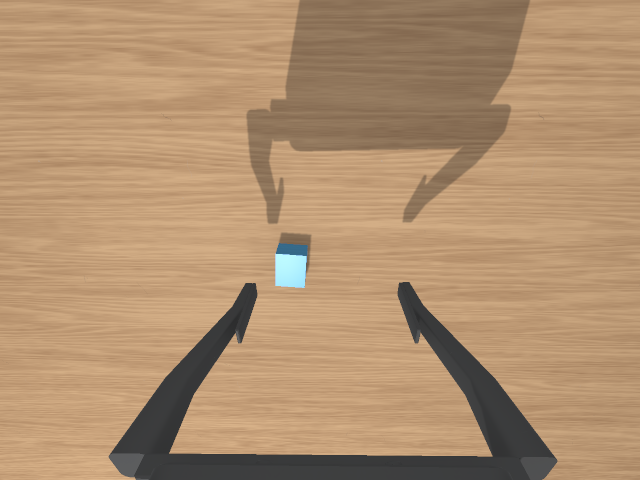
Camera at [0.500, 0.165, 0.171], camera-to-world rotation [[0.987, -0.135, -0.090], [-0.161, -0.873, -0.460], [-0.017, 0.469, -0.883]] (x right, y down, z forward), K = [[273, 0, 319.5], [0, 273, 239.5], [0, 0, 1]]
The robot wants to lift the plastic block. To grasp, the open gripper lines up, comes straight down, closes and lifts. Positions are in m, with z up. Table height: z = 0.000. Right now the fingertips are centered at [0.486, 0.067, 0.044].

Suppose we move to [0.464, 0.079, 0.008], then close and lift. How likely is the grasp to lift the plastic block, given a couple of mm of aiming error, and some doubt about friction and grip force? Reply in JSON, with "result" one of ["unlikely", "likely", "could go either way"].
{"result": "could go either way"}
